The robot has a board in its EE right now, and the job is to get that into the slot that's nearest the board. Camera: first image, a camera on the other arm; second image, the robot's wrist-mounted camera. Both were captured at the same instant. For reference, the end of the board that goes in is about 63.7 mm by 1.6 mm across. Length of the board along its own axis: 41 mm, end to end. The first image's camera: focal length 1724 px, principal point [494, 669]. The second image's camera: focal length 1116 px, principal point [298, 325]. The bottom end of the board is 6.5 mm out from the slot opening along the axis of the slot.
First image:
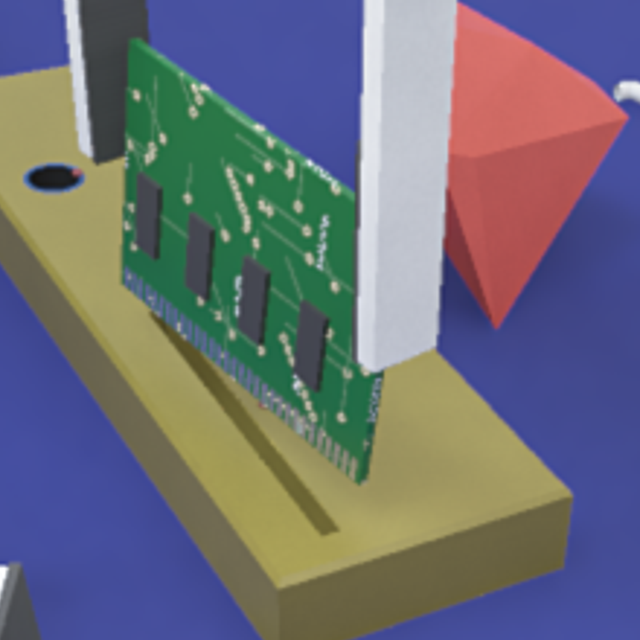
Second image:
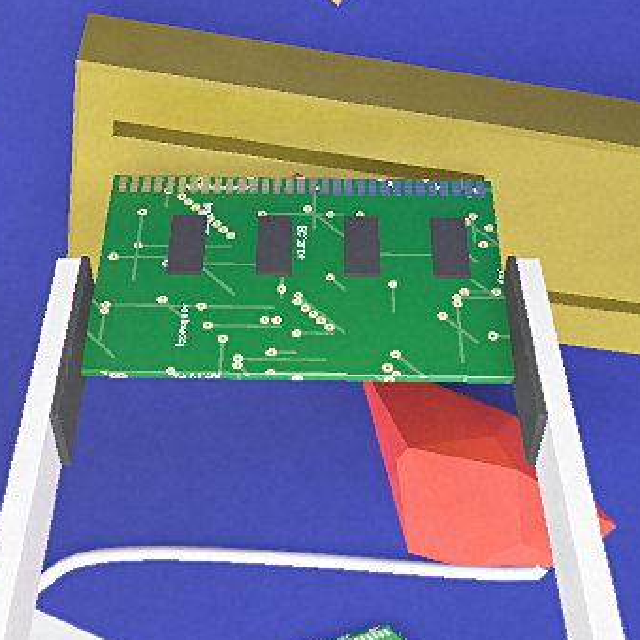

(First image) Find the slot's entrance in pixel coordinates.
[237, 412]

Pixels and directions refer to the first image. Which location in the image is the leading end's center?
[236, 378]

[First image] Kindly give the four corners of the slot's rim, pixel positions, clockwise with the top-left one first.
[147, 311], [164, 307], [340, 529], [322, 535]

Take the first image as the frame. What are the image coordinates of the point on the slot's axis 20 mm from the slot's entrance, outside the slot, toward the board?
[233, 303]

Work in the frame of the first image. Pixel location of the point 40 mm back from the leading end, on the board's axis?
[258, 133]

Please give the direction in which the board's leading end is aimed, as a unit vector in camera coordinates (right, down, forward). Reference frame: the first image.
[-0.17, 0.75, 0.64]

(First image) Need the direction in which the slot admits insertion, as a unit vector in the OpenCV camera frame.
[-0.07, 0.72, 0.69]

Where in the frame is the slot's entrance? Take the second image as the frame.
[302, 157]

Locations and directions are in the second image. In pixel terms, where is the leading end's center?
[302, 180]

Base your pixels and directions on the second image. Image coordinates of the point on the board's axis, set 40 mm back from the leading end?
[297, 372]

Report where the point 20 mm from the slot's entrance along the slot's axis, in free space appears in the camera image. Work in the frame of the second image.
[302, 232]

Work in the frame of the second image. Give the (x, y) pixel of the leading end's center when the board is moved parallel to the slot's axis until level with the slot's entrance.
[302, 157]

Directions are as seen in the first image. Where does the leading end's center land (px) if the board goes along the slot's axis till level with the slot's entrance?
[237, 412]

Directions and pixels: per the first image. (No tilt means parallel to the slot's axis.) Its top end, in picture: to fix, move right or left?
left

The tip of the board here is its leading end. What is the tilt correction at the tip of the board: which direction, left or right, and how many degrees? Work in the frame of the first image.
Right, 6.1°

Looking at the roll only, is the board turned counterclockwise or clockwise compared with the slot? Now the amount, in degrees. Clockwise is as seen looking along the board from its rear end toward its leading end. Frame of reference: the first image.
Counterclockwise, 10.4 degrees

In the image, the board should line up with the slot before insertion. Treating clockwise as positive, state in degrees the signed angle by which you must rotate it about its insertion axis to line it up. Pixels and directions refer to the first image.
+10.4°

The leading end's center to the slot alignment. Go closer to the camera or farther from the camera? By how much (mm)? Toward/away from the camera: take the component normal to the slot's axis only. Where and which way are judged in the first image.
0.0 mm

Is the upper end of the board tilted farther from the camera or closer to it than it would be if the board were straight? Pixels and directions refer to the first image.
farther

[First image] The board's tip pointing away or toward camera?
toward

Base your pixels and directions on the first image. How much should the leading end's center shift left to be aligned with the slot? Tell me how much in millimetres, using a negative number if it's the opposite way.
0.0

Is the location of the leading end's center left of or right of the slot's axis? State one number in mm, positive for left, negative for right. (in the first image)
0.0

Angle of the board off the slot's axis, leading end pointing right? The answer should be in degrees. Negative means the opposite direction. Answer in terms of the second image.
1.2

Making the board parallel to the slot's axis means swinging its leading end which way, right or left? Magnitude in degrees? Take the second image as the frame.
Left, 1.2 degrees
